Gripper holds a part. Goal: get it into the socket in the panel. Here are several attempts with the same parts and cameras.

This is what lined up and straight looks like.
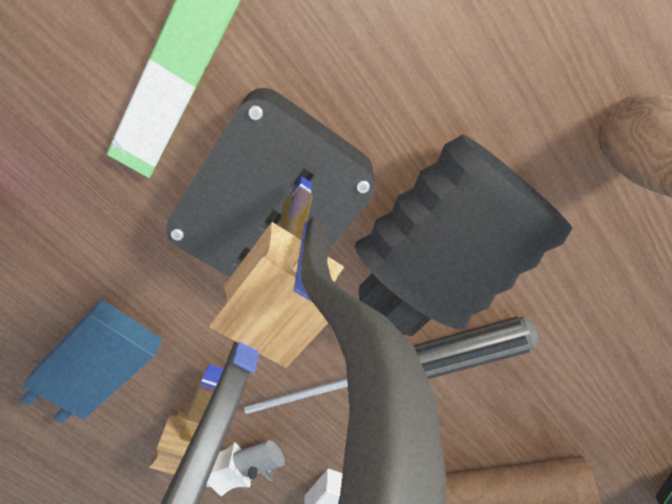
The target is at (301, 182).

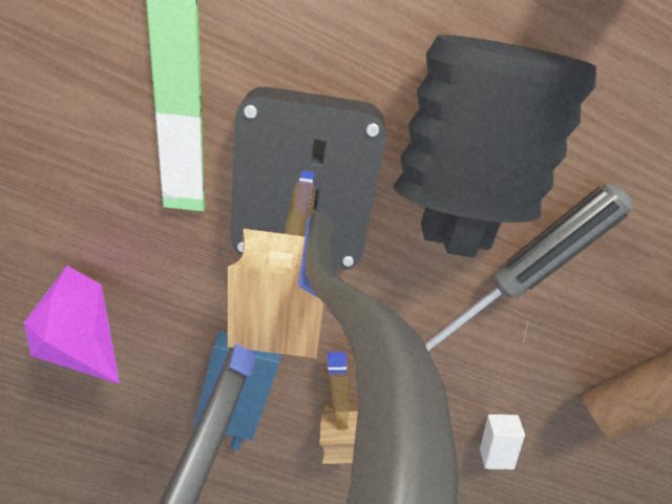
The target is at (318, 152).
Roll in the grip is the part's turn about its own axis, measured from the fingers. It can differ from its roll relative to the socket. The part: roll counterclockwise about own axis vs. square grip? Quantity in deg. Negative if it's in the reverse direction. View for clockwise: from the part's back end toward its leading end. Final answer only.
29

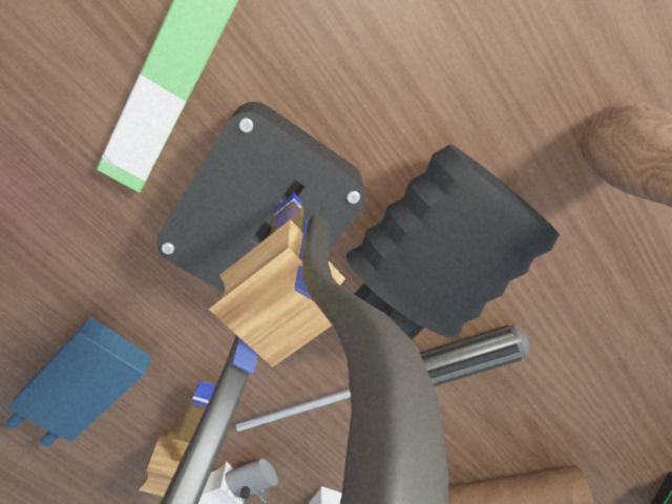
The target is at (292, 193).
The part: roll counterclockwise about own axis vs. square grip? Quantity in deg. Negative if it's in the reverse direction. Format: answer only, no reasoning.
-16

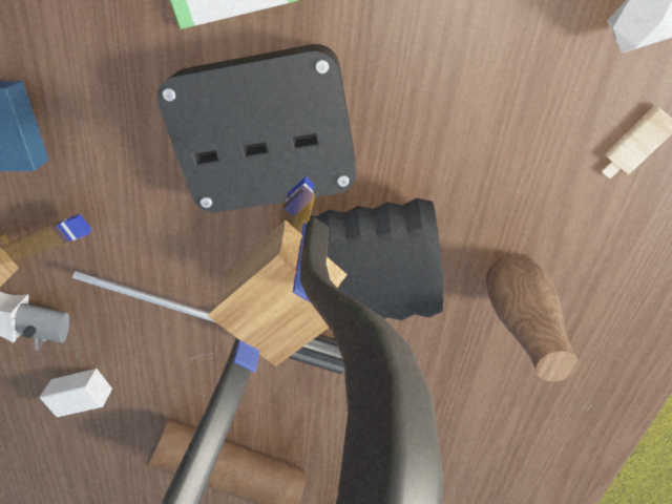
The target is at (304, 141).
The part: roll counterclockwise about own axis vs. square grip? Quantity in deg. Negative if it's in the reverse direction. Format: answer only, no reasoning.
-10

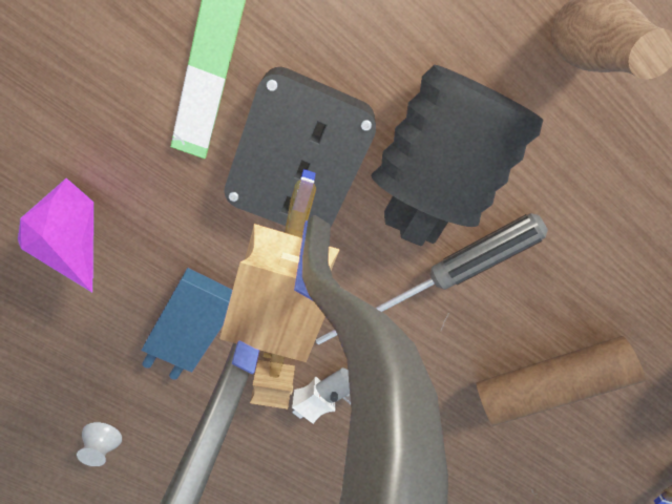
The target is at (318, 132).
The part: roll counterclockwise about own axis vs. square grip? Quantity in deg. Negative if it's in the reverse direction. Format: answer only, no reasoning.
18

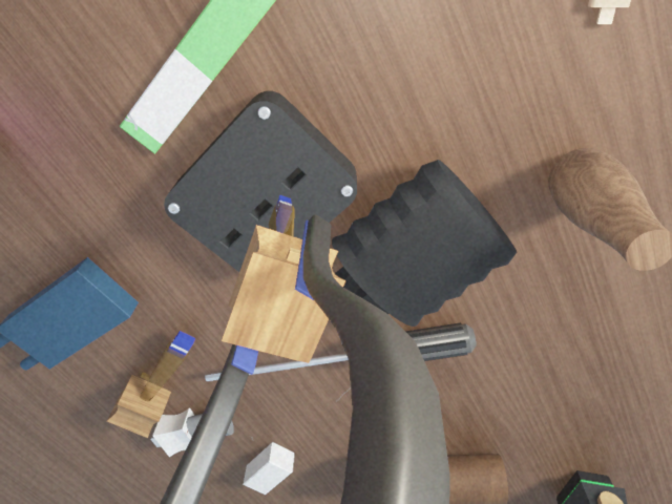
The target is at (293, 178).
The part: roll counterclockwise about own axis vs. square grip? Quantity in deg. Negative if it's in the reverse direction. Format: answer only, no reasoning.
14

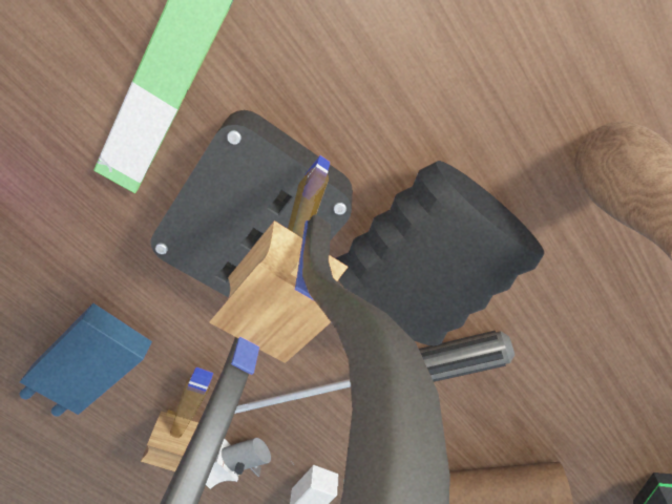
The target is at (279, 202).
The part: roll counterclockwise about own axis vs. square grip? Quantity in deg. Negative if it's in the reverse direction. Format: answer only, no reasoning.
0

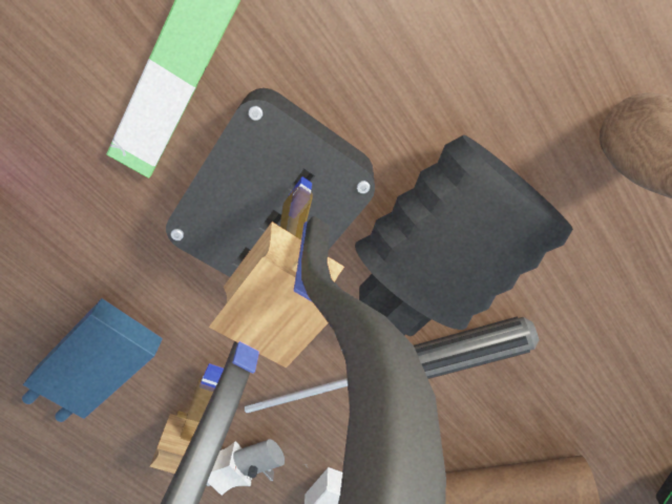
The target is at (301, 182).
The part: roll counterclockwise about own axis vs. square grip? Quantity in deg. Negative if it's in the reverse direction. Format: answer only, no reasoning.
0
